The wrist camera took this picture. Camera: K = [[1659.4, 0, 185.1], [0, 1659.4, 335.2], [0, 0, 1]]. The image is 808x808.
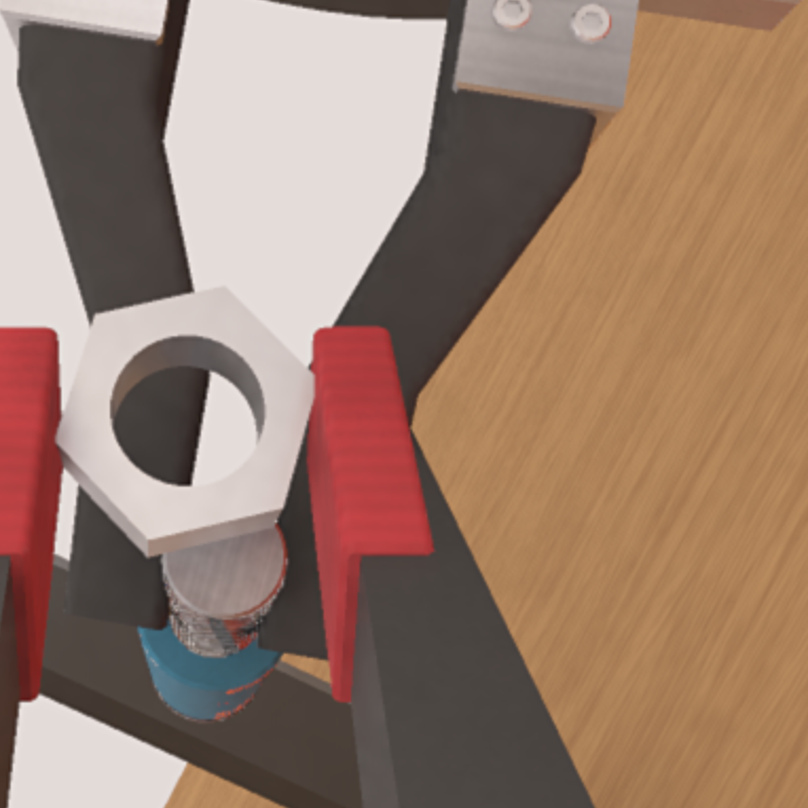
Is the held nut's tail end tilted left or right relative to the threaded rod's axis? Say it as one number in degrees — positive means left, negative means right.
-2
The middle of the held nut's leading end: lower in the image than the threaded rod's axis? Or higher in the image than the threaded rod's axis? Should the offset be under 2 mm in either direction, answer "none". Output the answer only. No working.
higher
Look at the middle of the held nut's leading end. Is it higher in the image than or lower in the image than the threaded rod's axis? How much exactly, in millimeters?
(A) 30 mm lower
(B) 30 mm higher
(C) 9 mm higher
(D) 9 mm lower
C
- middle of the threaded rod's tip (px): (224, 555)
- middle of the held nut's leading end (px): (184, 436)
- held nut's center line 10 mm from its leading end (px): (187, 410)
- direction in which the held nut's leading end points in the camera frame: [-0.03, 0.27, 0.96]
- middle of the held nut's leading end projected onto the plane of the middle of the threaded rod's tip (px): (184, 461)
